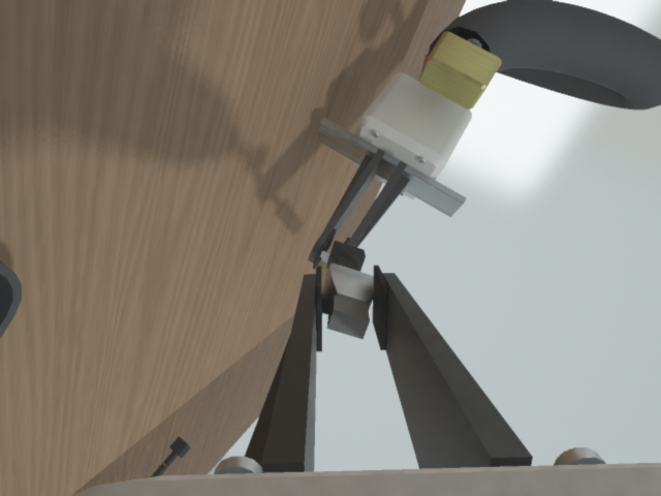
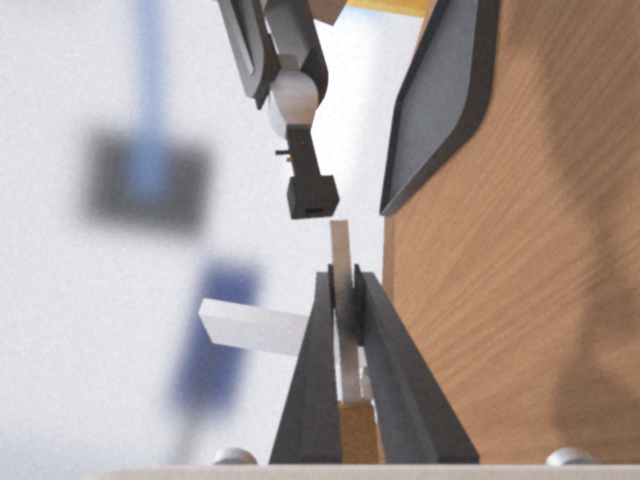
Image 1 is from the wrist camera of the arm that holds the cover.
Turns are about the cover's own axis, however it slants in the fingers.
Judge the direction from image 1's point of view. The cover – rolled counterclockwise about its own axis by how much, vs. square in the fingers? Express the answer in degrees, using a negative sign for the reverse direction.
-18
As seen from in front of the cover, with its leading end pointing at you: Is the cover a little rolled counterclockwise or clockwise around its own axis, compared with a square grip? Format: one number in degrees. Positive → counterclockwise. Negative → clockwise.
18
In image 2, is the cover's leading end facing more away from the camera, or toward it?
toward
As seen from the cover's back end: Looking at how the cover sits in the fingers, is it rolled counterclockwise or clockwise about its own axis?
clockwise
